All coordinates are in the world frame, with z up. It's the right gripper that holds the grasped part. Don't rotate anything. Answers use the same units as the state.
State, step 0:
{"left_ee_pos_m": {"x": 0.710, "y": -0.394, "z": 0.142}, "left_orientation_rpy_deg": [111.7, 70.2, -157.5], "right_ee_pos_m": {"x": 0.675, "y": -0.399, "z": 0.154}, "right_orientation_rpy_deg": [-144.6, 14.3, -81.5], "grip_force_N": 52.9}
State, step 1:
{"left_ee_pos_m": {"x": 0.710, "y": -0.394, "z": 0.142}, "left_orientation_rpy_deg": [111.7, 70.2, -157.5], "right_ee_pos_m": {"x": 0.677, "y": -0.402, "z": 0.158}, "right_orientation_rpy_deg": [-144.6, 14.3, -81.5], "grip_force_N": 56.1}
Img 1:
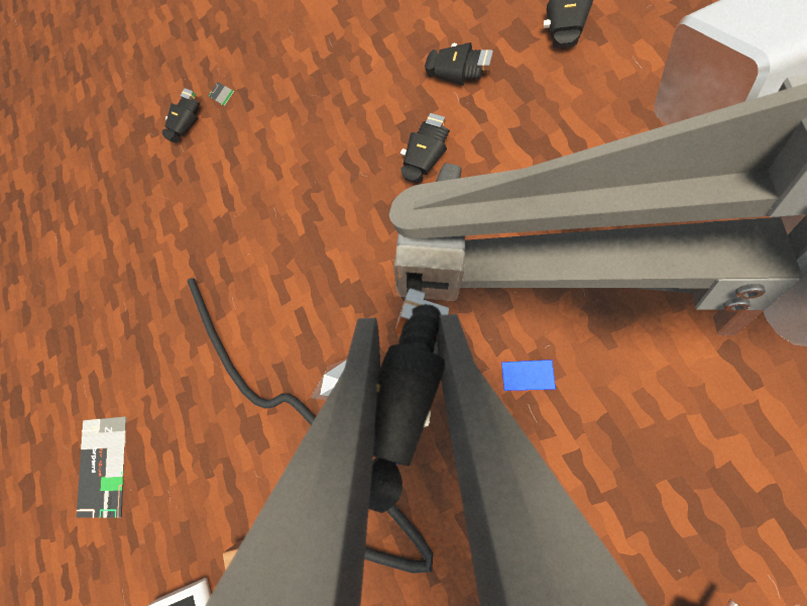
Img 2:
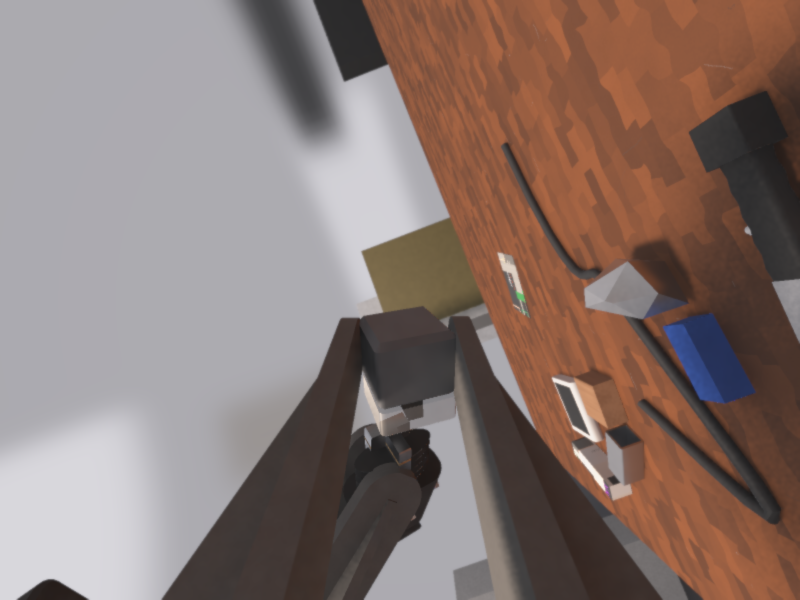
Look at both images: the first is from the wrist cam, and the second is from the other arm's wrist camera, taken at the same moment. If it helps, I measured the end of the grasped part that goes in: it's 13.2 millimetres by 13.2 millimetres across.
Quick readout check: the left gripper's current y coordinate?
-0.394 m

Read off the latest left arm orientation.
[111.7, 70.2, -157.5]

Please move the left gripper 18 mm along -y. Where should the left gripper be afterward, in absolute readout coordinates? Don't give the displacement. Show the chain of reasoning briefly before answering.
Now at {"x": 0.710, "y": -0.394, "z": 0.142}
Move by {"x": 0.000, "y": -0.018, "z": 0.000}
x: 0.710 + 0.000 = 0.710
y: -0.394 - 0.018 = -0.412
z: 0.142 + 0.000 = 0.142
=> {"x": 0.710, "y": -0.412, "z": 0.142}

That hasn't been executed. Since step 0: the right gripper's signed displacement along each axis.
{"x": 0.002, "y": -0.003, "z": 0.004}
